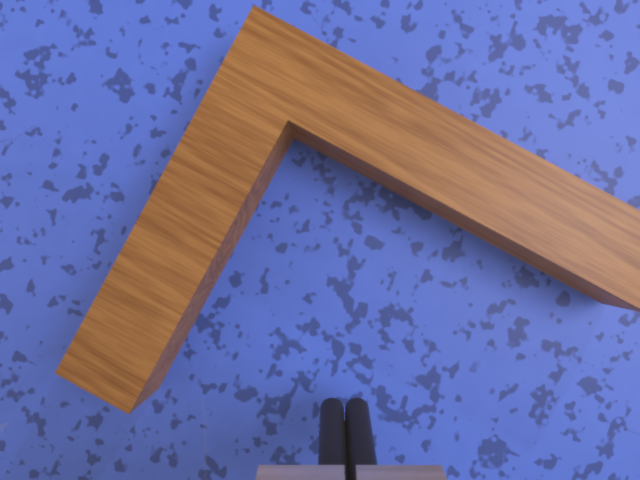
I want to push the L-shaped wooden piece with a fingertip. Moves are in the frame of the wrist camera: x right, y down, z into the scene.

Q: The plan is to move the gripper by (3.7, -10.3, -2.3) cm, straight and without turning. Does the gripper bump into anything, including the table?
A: No

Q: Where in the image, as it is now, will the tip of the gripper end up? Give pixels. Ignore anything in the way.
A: (514, 3)
